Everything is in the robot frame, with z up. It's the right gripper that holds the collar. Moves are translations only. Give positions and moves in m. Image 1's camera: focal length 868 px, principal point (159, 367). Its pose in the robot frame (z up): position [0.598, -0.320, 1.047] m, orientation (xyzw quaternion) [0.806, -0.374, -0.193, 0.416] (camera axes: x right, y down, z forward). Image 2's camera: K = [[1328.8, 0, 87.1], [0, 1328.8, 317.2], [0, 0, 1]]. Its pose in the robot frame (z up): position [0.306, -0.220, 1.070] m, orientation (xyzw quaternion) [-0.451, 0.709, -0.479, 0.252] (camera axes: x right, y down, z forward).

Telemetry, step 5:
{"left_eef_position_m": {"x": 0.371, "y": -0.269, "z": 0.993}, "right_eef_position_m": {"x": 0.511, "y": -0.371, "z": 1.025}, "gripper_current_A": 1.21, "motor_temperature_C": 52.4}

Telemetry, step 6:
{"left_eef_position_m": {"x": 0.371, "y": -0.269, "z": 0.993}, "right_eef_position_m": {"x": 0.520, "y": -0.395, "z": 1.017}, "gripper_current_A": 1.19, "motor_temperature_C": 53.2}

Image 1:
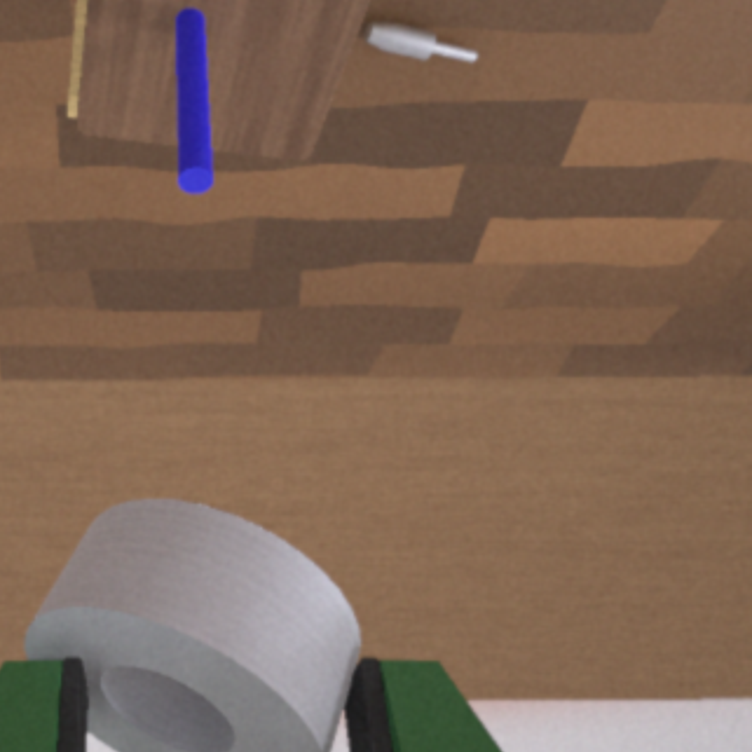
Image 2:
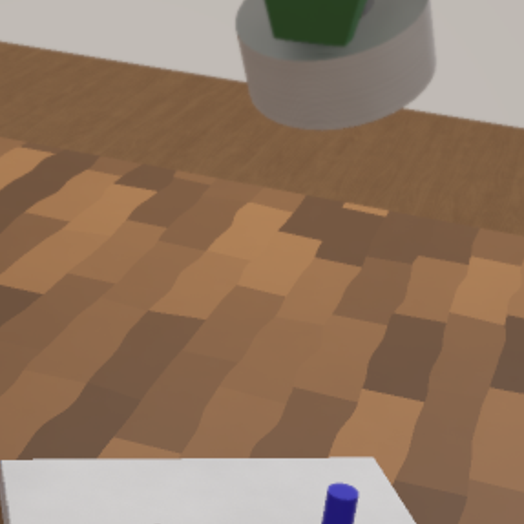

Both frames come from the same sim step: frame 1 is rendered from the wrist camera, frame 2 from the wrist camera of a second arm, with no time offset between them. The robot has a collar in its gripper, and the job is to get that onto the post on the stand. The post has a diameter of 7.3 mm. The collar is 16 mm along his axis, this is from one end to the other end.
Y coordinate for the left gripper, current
-0.269
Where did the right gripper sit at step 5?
{"x": 0.511, "y": -0.371, "z": 1.025}
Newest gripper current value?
1.19 A
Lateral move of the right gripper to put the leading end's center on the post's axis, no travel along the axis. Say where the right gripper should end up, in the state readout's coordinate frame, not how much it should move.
{"x": 0.508, "y": -0.405, "z": 1.017}
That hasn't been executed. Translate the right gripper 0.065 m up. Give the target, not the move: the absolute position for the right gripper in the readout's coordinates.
{"x": 0.520, "y": -0.395, "z": 1.082}
